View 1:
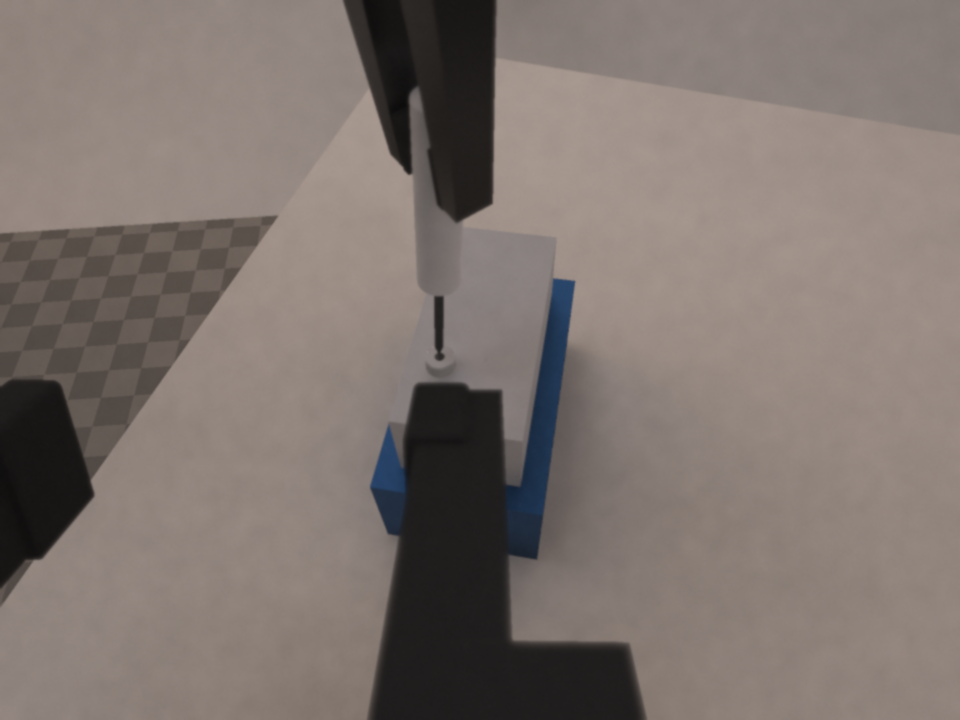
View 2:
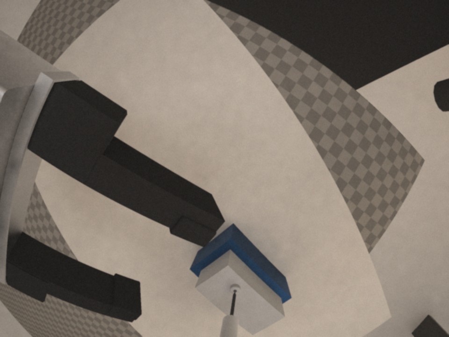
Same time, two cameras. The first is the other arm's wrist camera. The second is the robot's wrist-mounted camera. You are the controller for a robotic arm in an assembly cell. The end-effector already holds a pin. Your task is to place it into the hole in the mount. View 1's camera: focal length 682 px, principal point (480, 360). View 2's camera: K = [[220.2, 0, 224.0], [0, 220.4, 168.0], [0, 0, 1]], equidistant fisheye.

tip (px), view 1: (439, 354)
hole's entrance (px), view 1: (439, 356)
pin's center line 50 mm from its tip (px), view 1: (438, 227)
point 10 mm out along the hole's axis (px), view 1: (436, 336)
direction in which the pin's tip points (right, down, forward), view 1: [-0.05, 0.58, 0.81]
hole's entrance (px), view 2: (235, 291)
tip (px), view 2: (234, 292)
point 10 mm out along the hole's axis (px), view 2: (234, 298)
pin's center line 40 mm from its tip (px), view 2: (229, 328)
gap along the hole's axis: 2 mm
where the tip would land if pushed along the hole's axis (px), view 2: (235, 290)
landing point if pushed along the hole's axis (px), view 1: (439, 357)
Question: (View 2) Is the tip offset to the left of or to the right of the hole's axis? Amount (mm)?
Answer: 0 mm
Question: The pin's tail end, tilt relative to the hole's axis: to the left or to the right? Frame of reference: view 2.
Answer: left
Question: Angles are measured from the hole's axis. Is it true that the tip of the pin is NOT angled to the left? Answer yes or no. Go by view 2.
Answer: yes
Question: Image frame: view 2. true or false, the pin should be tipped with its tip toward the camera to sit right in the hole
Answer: false
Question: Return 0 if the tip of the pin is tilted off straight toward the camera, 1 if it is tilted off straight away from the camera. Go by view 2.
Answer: 0
